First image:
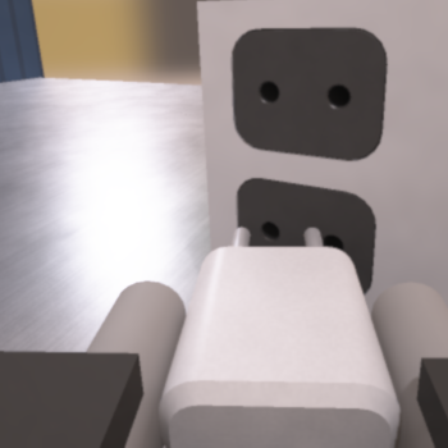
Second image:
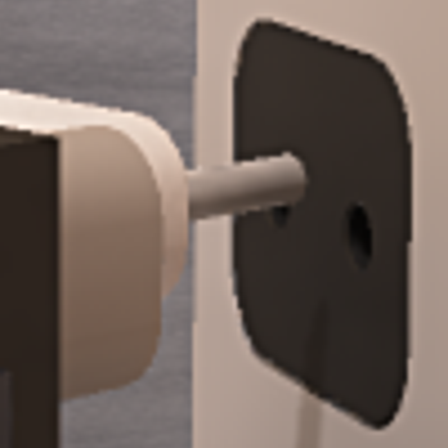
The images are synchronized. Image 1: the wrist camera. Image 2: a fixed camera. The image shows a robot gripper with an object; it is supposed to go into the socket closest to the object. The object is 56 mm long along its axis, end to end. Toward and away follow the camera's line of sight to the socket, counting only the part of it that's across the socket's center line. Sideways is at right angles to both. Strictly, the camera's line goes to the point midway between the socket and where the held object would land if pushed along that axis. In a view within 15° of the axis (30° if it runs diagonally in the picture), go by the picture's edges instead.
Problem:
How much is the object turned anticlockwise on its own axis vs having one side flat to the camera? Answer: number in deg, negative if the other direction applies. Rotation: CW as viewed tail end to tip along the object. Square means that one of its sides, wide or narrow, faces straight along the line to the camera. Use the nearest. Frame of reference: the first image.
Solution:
0

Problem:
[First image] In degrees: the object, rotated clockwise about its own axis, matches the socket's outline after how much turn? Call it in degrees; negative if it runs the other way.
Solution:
0

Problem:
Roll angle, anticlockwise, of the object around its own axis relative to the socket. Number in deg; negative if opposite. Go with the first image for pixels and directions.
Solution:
0

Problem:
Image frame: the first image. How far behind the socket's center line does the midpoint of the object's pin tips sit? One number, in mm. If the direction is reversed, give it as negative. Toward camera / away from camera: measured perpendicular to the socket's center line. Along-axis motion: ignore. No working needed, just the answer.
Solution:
-2

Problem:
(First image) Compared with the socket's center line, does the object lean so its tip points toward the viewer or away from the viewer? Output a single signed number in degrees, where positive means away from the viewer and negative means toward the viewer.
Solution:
13

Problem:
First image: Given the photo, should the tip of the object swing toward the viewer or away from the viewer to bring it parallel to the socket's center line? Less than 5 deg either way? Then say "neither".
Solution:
Toward

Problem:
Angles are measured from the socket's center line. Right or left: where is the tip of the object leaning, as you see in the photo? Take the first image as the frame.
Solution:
left

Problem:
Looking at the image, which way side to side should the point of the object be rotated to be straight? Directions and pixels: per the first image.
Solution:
Right
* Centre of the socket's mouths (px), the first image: [300, 238]
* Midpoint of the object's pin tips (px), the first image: [277, 233]
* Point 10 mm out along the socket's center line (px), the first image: [287, 255]
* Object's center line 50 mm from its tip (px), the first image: [278, 401]
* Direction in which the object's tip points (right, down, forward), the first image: [0.04, -0.27, 0.96]
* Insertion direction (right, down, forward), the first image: [0.42, -0.25, 0.87]
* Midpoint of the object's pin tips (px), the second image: [218, 164]
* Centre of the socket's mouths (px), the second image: [315, 216]
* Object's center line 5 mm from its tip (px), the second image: [179, 170]
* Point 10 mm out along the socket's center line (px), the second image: [213, 223]
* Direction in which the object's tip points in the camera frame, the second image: [0.73, -0.08, 0.68]
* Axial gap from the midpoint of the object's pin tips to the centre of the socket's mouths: 8 mm
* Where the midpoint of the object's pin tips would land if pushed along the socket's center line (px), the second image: [299, 159]
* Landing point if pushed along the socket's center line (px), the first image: [287, 220]
